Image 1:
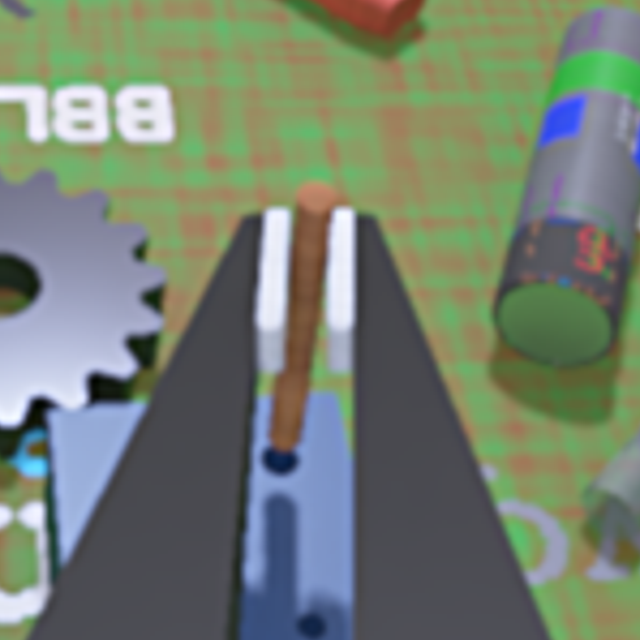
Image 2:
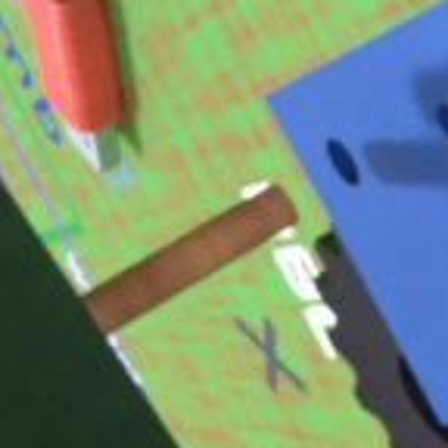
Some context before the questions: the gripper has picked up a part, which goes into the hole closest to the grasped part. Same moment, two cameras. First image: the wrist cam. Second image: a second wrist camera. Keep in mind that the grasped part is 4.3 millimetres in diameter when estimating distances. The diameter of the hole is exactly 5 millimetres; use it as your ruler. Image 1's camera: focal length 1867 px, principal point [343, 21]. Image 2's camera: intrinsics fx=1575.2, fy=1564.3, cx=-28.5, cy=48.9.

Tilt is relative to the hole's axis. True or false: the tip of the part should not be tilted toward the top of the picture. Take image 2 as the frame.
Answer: True
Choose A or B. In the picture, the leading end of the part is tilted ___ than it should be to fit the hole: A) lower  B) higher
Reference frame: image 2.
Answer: B
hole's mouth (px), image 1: [279, 459]
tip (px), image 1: [284, 435]
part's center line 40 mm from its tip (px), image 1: [316, 201]
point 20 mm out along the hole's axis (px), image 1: [300, 355]
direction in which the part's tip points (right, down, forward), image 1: [-0.10, 0.76, 0.64]
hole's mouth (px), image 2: [342, 162]
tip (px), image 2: [284, 203]
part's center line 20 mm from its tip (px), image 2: [98, 313]
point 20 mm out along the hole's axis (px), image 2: [159, 259]
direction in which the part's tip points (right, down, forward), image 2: [0.86, -0.46, 0.22]
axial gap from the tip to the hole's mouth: 7.8 mm
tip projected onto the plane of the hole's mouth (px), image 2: [355, 165]
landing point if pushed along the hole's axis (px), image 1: [276, 474]
